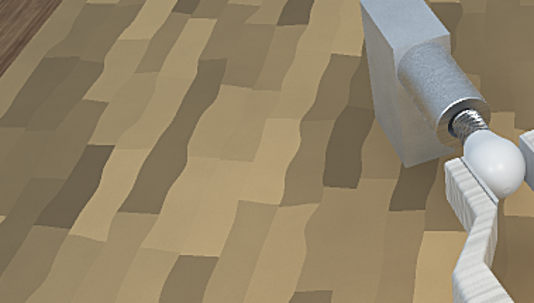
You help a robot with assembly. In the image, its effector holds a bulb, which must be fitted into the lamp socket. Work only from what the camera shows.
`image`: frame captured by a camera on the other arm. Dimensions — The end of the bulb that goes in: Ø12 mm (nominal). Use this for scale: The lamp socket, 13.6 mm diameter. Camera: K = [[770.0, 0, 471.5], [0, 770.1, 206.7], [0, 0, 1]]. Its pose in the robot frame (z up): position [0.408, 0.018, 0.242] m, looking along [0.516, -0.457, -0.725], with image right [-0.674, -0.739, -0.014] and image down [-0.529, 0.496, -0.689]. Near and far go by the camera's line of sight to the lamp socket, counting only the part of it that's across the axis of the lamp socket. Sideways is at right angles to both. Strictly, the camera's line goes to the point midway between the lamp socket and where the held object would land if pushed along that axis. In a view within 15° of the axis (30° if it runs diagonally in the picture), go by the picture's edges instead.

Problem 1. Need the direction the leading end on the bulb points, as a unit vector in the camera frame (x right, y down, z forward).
[-0.39, -0.72, 0.58]

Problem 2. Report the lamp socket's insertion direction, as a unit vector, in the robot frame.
[0.95, -0.30, 0.00]

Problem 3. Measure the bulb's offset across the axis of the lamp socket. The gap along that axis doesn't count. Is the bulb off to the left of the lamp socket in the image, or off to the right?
It's off to the right.

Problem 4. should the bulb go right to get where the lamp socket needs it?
no

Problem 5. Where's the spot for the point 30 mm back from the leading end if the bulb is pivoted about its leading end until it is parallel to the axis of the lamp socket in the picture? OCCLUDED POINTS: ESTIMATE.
[502, 170]

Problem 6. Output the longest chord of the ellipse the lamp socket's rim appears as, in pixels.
36 px

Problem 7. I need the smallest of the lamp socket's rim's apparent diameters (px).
25 px

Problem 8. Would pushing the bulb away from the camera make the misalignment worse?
No

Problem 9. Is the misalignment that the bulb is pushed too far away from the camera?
No

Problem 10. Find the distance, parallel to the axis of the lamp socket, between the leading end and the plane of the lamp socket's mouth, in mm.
1.8 mm

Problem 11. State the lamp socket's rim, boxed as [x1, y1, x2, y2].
[447, 108, 480, 137]

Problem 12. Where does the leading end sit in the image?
[466, 120]

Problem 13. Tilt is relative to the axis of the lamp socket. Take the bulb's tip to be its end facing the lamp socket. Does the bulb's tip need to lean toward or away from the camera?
It needs to lean away from the camera.

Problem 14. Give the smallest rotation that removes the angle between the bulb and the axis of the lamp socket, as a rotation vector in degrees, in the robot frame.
[1, 5, 2]

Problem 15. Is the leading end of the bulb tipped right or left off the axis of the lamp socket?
right

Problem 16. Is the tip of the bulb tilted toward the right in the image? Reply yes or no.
yes

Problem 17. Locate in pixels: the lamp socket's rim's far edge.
[471, 133]

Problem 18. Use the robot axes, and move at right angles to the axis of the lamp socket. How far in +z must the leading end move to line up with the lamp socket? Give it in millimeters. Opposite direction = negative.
-2.5

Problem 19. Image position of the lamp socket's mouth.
[464, 123]

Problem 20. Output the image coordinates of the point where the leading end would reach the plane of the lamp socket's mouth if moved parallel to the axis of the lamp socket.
[464, 117]
